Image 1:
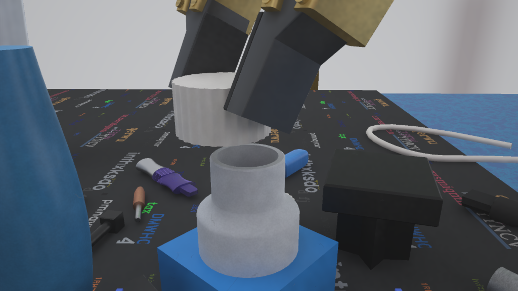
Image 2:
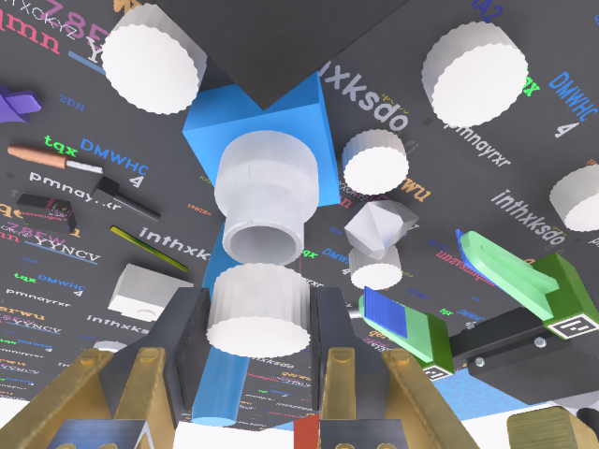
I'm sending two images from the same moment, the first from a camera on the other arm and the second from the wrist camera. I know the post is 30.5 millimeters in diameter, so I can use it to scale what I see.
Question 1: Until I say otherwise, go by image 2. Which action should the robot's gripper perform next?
Move the gripped object 1 mm left and 10 mm closer to the camera. Then push it straight on.
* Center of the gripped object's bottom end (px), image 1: (223, 131)
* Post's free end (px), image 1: (247, 155)
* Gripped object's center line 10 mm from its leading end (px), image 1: (222, 105)
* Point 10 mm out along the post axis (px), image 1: (247, 131)
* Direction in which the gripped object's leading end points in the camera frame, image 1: [0.00, 0.94, 0.34]
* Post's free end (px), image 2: (263, 247)
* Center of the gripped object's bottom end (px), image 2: (262, 289)
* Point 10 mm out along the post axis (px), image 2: (261, 269)
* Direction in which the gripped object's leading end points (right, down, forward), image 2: [0.00, -0.77, 0.64]
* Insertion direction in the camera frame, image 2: [0.00, -0.77, 0.64]
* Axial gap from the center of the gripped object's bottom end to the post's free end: 12 mm
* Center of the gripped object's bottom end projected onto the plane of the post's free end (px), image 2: (264, 262)
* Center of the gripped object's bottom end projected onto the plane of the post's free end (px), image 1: (224, 160)
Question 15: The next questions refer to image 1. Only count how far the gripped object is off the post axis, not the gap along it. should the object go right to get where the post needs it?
yes
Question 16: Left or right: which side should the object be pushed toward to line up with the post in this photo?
right
